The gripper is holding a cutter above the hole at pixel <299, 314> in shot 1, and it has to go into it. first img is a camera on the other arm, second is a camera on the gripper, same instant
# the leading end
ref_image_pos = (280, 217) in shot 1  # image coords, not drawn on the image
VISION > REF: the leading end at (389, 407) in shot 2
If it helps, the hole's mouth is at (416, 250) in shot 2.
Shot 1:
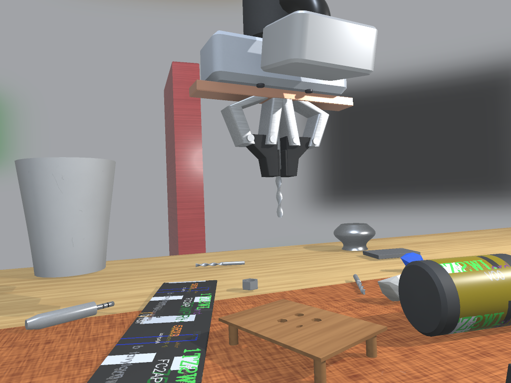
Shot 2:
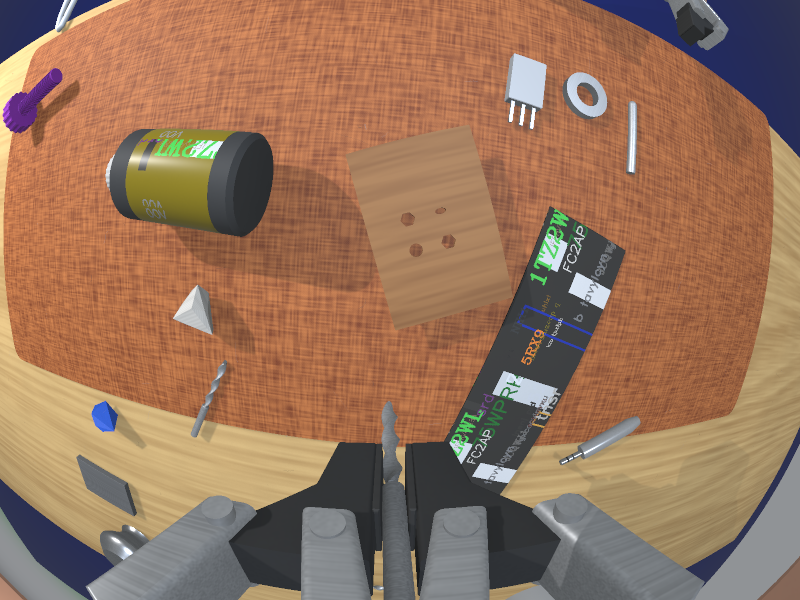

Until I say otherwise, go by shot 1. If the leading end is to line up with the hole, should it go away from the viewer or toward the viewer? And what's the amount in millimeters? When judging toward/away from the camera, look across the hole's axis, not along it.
Toward, 37 mm
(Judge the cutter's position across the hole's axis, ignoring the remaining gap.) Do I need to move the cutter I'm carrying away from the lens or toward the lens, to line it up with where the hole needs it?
I need to move it toward the lens.
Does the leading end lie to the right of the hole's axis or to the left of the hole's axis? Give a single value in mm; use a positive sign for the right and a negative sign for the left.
-9
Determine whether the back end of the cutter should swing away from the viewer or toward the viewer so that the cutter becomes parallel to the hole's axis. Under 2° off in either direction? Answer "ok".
ok
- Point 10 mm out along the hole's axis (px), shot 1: (298, 296)
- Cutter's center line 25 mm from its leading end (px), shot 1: (278, 178)
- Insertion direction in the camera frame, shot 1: [0.04, 1.00, -0.01]
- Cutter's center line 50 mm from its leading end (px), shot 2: (398, 576)
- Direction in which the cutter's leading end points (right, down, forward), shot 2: [-0.04, -0.17, 0.98]
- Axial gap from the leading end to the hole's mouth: 51 mm
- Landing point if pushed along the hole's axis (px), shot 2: (388, 343)
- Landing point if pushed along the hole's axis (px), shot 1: (282, 296)
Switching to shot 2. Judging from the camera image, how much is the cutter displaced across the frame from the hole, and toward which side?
11 mm toward the left
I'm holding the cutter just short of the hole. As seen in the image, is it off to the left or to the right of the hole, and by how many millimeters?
To the left, 11 mm
